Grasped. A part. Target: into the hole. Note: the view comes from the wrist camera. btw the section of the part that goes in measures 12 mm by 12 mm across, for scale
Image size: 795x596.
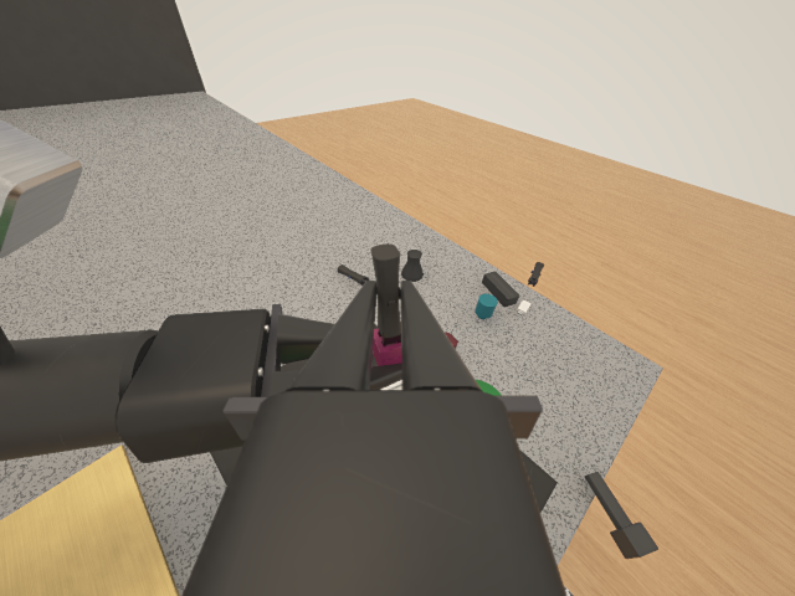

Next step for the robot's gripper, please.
It's lined up and straight, so slide it straight in.
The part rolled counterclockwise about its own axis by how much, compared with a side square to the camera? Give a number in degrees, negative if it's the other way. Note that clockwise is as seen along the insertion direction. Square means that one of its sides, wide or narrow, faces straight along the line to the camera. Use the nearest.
16
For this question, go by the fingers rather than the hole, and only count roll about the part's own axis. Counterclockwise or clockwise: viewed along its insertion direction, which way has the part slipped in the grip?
It has slipped counterclockwise in the grip.
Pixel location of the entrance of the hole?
[390, 336]
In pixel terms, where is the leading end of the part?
[390, 336]
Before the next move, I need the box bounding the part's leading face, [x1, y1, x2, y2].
[379, 328, 401, 344]
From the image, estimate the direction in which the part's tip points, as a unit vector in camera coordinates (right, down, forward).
[0.03, 0.78, 0.62]
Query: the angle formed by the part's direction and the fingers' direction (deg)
89
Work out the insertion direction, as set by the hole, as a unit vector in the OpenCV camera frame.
[0.02, 0.78, 0.62]
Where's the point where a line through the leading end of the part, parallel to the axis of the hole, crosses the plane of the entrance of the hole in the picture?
[390, 337]
